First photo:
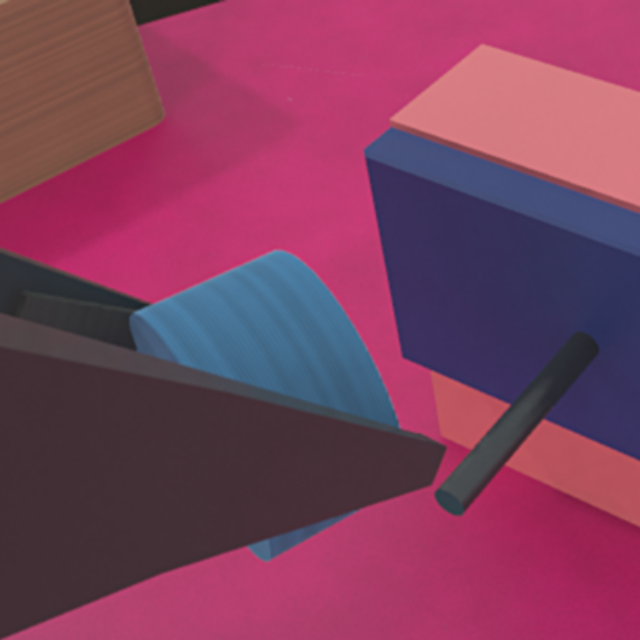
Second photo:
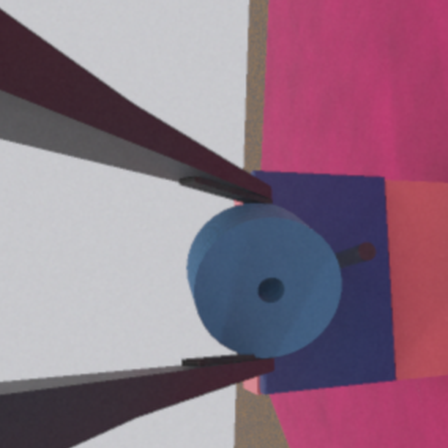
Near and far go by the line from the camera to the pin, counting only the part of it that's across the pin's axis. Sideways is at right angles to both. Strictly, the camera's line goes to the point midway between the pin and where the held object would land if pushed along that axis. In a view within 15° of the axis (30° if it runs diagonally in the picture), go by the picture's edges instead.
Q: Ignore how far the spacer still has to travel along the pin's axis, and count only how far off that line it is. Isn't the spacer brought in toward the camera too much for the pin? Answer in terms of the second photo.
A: Yes
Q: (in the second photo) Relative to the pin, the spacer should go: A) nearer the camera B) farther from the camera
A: B
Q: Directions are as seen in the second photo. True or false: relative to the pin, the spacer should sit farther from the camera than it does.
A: True
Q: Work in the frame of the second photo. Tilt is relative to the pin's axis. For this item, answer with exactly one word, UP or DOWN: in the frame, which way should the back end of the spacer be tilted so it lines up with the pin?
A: UP
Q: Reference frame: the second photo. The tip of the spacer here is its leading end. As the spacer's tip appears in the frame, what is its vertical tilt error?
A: Tip tilted up
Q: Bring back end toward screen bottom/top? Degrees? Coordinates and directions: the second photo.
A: Toward screen top, 20°
